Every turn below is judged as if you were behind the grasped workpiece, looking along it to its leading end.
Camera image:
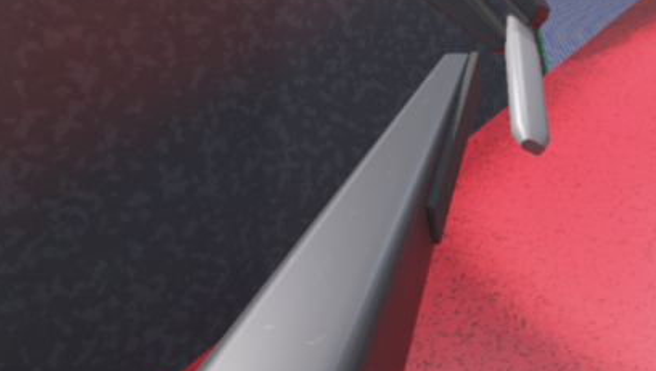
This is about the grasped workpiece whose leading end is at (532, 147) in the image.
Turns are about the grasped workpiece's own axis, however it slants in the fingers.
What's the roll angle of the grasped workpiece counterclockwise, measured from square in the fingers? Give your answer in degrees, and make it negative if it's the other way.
-10
